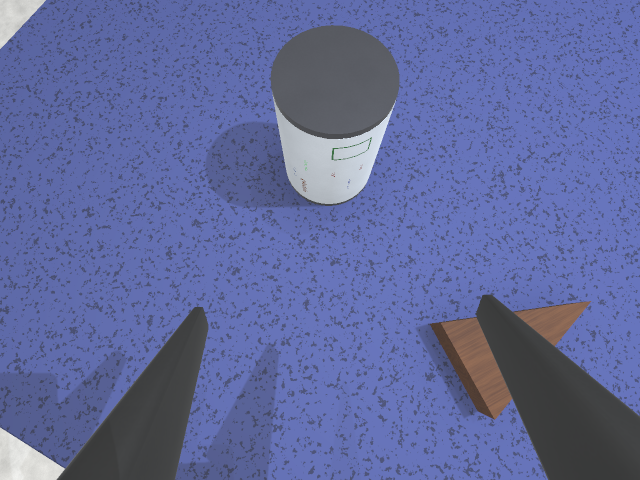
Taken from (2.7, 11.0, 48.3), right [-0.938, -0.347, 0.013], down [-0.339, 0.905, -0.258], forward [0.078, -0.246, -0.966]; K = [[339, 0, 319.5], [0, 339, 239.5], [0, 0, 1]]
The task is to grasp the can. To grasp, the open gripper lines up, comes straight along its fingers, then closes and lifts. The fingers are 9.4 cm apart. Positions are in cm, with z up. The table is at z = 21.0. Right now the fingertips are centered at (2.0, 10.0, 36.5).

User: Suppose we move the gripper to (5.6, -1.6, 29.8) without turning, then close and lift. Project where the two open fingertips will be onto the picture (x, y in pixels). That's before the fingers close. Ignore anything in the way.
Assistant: (265, 121) and (415, 116)

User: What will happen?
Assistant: It's held firmly, and lifts cleanly.
